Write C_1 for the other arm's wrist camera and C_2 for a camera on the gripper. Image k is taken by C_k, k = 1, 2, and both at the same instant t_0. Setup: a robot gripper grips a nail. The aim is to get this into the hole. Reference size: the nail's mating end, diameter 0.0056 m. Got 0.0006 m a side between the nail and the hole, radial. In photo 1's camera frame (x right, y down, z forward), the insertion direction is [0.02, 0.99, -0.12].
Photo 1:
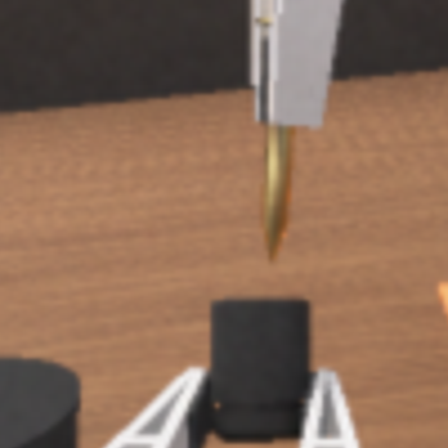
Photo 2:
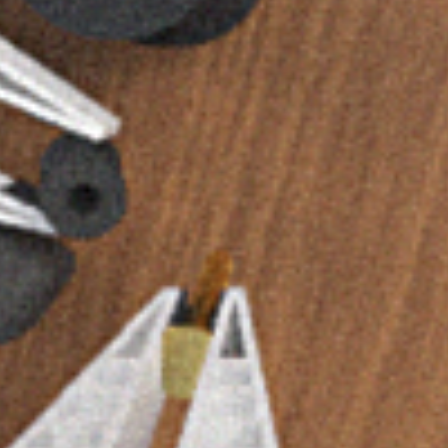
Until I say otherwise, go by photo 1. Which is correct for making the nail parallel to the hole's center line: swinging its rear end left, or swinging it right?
left
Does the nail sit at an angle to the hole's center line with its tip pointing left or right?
left
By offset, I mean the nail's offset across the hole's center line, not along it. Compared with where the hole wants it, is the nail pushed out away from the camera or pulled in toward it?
Pushed out
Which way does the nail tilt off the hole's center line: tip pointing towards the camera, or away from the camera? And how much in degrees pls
away, 14 deg
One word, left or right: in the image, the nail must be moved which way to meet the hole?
left
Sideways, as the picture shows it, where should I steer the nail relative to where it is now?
Further left
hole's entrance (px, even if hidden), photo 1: (260, 301)
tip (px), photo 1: (272, 262)
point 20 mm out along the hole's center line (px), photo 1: (260, 187)
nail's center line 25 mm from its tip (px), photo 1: (280, 137)
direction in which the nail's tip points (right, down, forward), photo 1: [-0.08, 0.99, 0.12]
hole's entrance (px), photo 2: (83, 199)
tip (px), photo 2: (223, 249)
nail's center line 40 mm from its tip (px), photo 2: (194, 340)
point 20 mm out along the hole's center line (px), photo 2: (86, 235)
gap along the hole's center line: 10 mm
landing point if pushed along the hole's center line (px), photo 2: (216, 231)
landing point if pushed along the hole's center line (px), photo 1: (272, 311)
